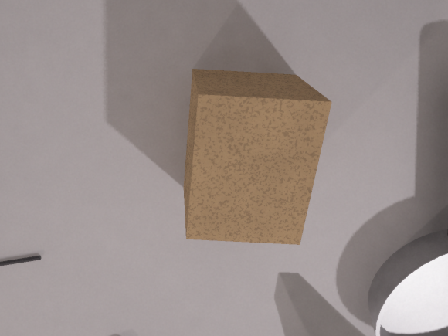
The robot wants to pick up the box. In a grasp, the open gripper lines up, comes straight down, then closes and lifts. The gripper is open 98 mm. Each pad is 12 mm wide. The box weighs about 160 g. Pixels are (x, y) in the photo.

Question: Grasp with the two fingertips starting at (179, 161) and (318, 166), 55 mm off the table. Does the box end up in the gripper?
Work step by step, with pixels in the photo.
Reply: Way in: clear.
The fingers overlap it by 26 mm from their tips.
Width at the pads: 79 mm
Once gripped, the pads press on it head-on.
Weight: about 160 g
Center of mass: (243, 152), 3 mm horizontally from the middle of where it's gripped
The pads can hold that.
Answer: Yes
